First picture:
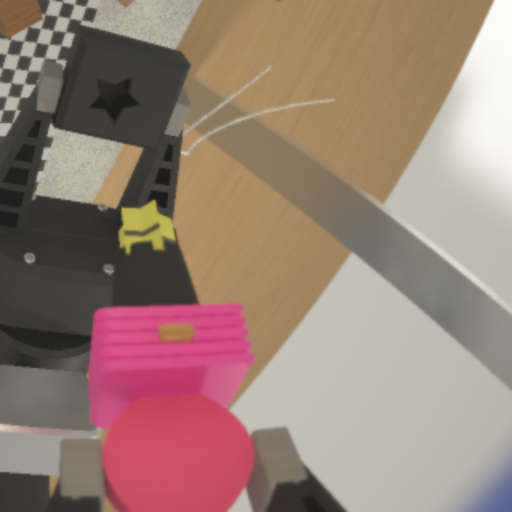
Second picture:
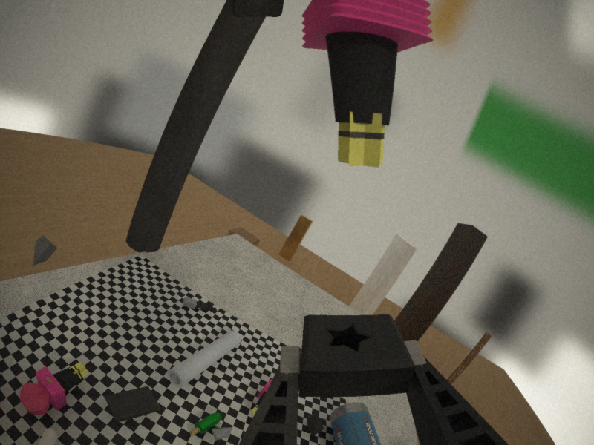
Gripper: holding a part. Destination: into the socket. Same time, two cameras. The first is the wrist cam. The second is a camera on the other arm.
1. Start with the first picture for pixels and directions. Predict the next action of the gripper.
Swing the part's tail end 6° right and 8° closer to the camera, pivoting on its leading end. Twist it 16° clockwise, as seen from its tail end. Move the part 2.7 mm right and 3.7 mm closer to the camera. Then guide it straight in.
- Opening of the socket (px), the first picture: [114, 99]
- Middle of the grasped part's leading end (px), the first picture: [142, 218]
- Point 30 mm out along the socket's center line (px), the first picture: [129, 141]
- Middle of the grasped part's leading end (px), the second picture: [361, 163]
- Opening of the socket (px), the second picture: [347, 336]
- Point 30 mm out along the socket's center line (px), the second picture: [354, 263]
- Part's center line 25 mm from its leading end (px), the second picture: [363, 80]
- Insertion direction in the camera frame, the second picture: [-0.01, 0.97, 0.23]
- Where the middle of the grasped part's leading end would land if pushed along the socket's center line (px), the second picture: [348, 343]
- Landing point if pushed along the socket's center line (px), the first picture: [110, 110]
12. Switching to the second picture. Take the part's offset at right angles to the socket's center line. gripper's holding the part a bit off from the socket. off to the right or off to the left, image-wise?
to the right
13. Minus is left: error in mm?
0.6 mm
